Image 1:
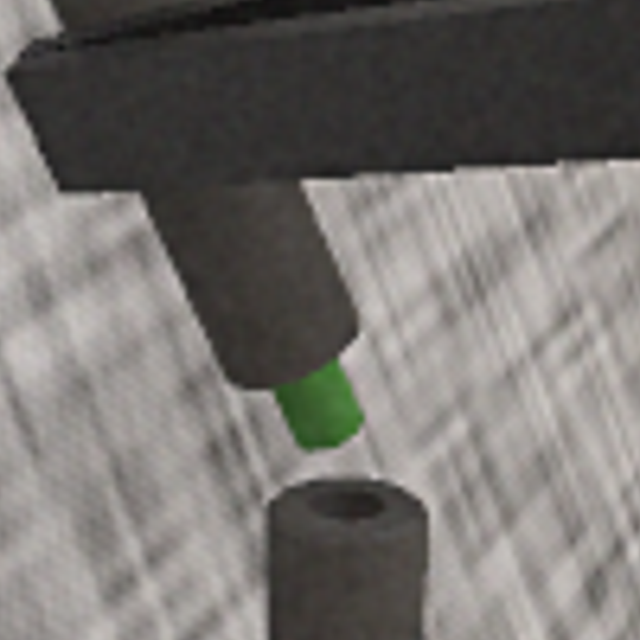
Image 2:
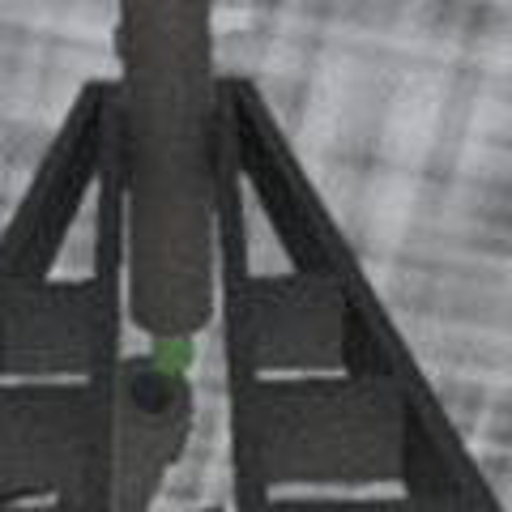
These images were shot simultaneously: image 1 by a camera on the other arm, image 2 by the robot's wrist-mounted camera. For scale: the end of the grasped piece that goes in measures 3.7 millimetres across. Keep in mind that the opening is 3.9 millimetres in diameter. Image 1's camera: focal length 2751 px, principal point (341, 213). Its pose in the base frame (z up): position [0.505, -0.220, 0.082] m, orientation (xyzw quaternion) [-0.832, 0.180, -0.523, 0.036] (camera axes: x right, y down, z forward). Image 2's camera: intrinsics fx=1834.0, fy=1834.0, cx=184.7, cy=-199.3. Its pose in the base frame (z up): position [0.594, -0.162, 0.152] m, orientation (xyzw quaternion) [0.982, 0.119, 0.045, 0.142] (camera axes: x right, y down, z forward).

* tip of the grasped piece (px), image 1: (330, 432)
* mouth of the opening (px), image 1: (346, 504)
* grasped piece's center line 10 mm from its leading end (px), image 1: (254, 263)
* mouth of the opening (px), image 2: (150, 392)
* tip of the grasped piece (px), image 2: (172, 359)
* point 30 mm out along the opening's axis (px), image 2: (244, 171)
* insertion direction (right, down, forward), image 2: [-0.25, 0.75, 0.61]
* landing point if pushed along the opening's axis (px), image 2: (163, 380)
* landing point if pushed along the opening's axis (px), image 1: (329, 492)
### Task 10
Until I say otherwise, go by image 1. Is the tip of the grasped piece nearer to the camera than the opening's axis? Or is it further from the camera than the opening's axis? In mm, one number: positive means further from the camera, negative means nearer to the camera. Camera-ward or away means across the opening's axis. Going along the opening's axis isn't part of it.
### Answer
1.6
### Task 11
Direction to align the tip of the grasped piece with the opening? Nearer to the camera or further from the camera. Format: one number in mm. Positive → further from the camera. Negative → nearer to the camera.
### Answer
-1.6
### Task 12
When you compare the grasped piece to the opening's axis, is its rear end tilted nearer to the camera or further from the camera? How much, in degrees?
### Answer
8 degrees nearer
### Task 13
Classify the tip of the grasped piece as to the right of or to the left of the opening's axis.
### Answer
left
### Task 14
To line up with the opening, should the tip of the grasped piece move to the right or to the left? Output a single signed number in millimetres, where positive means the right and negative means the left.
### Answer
0.8
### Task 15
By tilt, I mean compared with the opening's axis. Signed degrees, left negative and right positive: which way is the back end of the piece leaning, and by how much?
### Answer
-22°
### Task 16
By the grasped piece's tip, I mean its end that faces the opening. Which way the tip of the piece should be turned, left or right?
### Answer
It should be turned to the left.
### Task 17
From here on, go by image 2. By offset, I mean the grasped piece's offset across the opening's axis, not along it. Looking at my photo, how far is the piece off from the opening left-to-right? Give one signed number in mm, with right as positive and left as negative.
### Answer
+0.7 mm
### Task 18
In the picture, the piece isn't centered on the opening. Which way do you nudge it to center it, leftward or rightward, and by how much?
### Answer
Leftward, 0.7 mm
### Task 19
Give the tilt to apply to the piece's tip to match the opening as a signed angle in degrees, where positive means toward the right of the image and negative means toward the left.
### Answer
-20°
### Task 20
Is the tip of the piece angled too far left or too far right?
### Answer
Too far right
